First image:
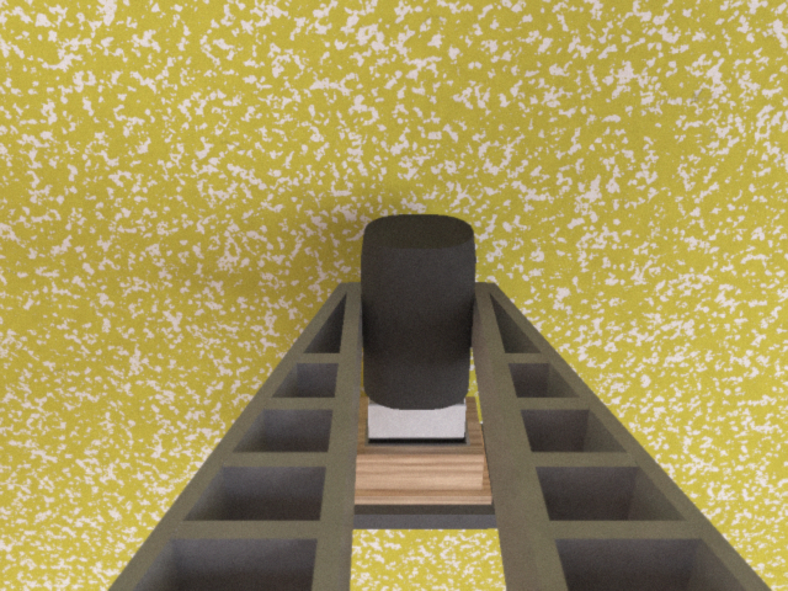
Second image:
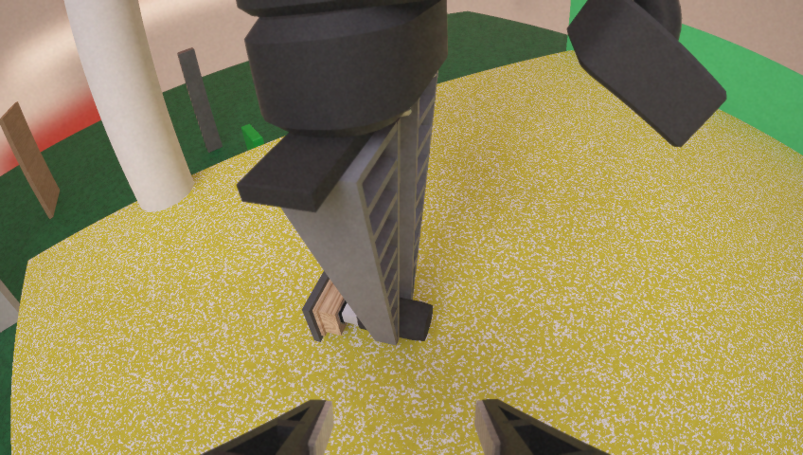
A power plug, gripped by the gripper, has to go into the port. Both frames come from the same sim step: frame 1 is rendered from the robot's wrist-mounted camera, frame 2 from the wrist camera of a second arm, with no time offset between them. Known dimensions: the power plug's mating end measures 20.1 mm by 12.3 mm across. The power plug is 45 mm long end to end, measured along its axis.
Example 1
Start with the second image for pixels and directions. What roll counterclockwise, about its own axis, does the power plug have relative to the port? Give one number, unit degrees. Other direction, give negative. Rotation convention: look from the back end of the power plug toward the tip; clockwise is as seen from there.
0
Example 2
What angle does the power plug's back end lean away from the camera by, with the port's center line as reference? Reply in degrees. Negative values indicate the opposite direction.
0
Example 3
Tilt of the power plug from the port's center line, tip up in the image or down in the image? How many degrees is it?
0°
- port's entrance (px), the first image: (416, 424)
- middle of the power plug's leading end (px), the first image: (415, 419)
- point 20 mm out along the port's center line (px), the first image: (418, 348)
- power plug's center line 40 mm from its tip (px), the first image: (418, 255)
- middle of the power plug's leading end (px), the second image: (349, 306)
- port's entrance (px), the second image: (347, 306)
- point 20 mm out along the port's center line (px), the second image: (381, 313)
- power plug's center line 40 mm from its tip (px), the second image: (419, 321)
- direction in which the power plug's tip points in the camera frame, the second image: [-0.96, -0.15, 0.25]
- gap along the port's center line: 1.5 mm
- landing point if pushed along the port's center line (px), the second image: (347, 305)
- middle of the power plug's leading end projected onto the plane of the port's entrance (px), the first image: (415, 424)
